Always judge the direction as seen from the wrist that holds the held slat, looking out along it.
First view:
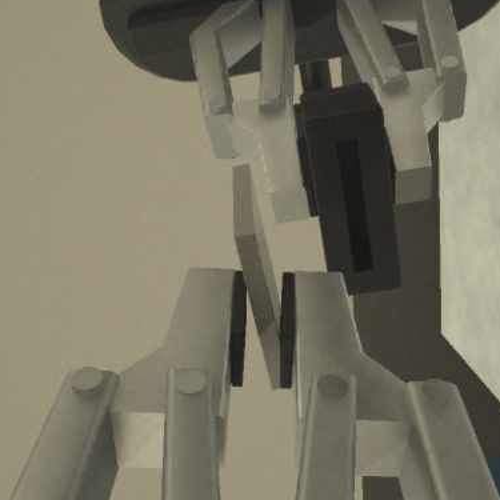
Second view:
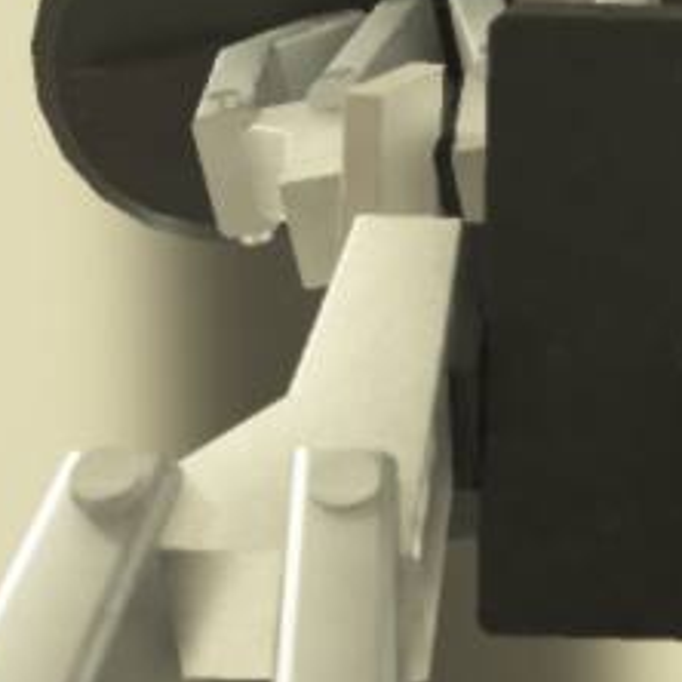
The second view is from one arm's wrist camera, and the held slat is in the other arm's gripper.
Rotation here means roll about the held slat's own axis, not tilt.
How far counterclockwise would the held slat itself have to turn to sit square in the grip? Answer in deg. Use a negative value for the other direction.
-13
